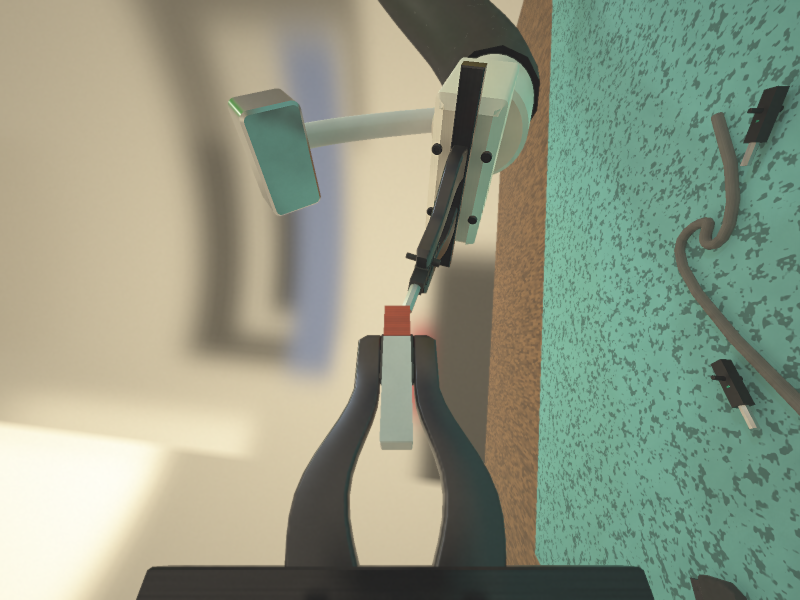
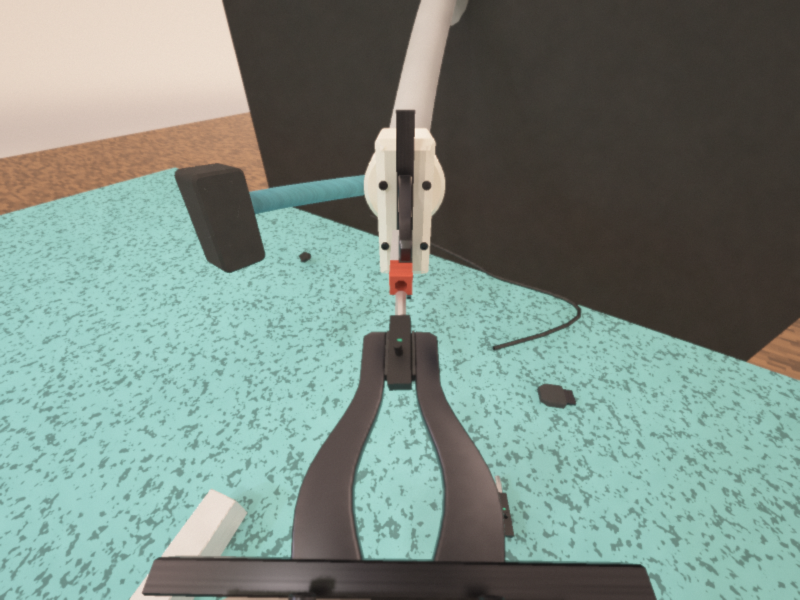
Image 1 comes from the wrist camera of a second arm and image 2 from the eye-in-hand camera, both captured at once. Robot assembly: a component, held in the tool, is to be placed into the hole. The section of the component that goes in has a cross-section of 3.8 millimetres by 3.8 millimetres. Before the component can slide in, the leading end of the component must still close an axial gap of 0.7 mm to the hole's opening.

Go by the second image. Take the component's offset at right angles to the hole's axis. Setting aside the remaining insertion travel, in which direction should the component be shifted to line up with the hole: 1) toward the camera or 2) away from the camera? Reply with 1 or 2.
1

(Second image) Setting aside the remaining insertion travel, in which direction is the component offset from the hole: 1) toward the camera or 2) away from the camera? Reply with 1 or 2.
2

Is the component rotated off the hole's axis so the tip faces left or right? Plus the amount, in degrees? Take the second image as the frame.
0°

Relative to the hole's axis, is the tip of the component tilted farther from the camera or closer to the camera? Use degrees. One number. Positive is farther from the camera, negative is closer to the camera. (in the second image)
-19

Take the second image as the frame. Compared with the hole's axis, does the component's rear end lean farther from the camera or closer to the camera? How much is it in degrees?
farther, 19°

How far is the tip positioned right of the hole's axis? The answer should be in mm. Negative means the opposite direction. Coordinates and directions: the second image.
0.1
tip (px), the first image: x=406, y=310
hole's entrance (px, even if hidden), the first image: x=397, y=312
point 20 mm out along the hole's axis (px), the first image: x=397, y=269
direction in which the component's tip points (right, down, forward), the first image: [-0.32, 0.75, -0.58]
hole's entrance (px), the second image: x=400, y=285
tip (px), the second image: x=401, y=294
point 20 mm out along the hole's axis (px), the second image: x=400, y=319
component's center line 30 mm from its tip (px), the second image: x=400, y=371
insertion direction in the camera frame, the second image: [0.01, -0.56, 0.83]
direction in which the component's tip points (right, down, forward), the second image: [0.01, -0.79, 0.61]
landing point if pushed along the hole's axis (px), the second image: x=401, y=293
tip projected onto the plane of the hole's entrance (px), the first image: x=406, y=312

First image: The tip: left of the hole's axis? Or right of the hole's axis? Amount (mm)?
right, 3.1 mm

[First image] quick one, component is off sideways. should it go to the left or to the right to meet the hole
to the left

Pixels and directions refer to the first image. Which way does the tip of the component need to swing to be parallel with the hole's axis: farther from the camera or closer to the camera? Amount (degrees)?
0°
